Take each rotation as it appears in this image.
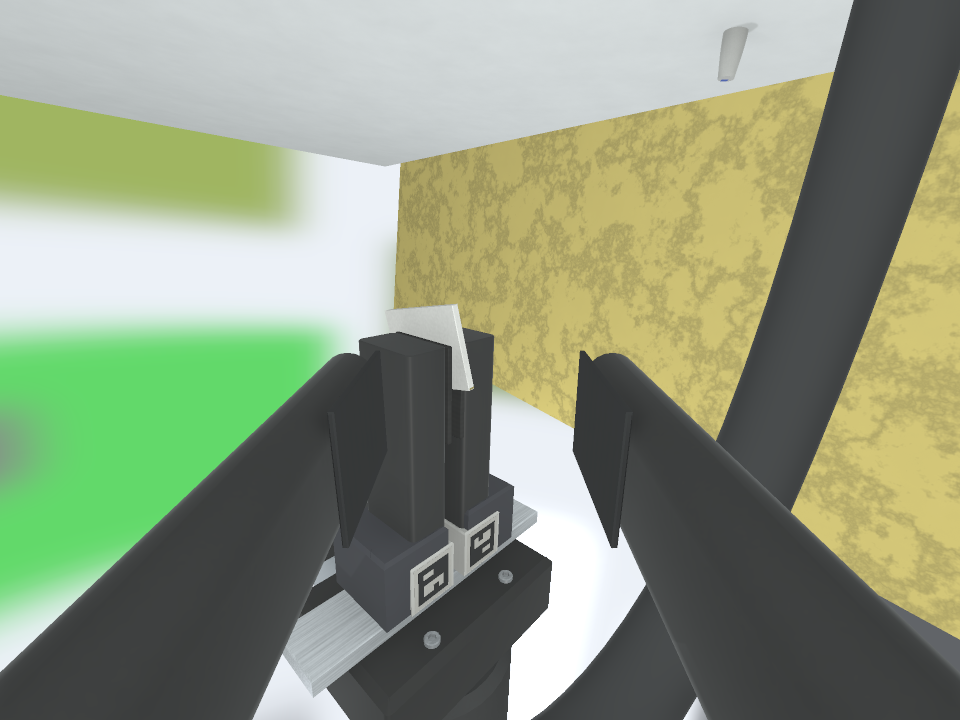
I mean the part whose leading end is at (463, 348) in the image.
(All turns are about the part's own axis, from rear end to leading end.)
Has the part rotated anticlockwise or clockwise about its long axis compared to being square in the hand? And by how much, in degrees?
6° anticlockwise

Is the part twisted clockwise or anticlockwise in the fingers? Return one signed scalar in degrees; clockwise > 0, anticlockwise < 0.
-6
